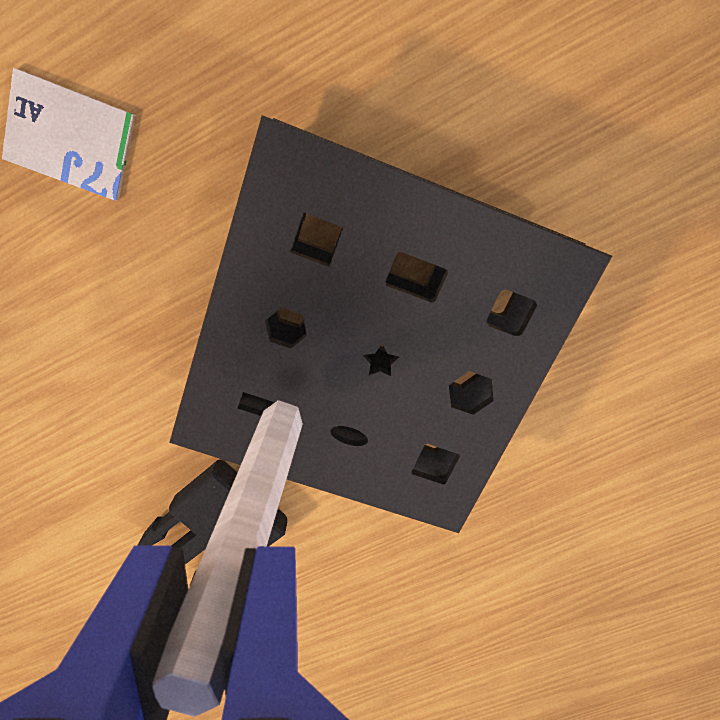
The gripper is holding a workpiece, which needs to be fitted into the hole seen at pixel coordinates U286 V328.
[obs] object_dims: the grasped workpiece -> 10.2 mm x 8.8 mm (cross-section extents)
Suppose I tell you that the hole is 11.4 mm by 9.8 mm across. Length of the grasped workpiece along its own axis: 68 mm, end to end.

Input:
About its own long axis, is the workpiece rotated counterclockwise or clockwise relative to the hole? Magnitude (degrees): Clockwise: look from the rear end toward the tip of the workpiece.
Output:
0°
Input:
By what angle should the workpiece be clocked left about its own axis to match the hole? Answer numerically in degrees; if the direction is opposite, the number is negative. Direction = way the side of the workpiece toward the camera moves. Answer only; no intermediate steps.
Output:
0
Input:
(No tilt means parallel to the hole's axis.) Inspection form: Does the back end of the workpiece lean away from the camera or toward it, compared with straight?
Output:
The back end leans 7° away from the camera.
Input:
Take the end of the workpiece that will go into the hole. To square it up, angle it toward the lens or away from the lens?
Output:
Away from the lens
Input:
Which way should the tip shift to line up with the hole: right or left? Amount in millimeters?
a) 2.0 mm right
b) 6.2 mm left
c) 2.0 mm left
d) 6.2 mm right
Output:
b
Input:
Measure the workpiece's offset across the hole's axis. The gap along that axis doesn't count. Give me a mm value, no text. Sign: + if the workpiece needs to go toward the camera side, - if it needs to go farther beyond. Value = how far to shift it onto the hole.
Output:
18.4
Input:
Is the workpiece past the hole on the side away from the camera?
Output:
Yes
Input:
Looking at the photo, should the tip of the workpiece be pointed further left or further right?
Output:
It should be pointed further left.
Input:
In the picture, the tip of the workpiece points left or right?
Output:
right
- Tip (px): [283, 416]
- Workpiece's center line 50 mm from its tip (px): [223, 585]
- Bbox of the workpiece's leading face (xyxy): [264, 400, 302, 432]
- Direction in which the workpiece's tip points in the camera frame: [0.08, -0.46, 0.88]
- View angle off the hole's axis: 20°
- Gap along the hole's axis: 11.4 mm
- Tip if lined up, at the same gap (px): [279, 344]
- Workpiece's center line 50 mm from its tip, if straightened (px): [242, 563]
